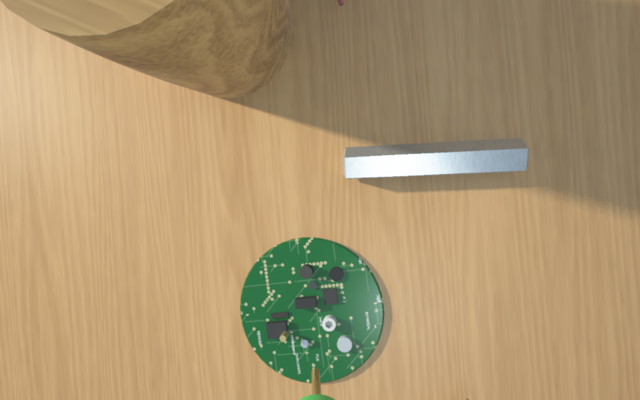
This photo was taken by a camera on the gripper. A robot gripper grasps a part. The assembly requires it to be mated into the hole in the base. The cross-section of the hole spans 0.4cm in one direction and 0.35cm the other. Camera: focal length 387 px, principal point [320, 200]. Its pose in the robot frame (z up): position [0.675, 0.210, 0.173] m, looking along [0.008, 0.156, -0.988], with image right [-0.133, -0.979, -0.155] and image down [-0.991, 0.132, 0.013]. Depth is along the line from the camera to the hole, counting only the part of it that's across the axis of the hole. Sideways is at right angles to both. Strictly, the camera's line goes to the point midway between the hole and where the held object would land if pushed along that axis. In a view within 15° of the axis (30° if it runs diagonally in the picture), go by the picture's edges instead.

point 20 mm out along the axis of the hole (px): [322, 339]
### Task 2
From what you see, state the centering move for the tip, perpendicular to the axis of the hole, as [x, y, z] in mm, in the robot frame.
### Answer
[0.1, 2.1, 0.0]
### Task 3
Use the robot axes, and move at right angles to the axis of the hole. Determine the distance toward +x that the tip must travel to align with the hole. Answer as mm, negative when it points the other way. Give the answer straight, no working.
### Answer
0.1
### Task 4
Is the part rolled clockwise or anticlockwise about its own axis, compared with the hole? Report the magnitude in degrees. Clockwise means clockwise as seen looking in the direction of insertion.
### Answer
Can't tell exactly from this view: somewhere between 16 deg clockwise and 22 deg anticlockwise. I'd look again from closer, or from another side.
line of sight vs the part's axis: 23 deg
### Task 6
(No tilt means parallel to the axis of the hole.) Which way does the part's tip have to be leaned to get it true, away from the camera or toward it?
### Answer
Toward
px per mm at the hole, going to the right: 2.0
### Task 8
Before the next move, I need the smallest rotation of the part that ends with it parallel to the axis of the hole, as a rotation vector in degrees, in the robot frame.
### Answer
[-10, 0, 0]
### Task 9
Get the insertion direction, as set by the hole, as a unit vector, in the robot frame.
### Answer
[0.00, 0.00, -1.00]
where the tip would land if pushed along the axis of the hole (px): [333, 324]
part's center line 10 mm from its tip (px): [315, 384]
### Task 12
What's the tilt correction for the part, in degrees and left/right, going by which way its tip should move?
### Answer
9° right
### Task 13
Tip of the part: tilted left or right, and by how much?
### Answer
Left by 9°
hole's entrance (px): [328, 324]
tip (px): [315, 371]
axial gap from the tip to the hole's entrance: 52.2 mm
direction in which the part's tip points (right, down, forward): [-0.02, 0.01, 1.00]
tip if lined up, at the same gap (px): [309, 371]
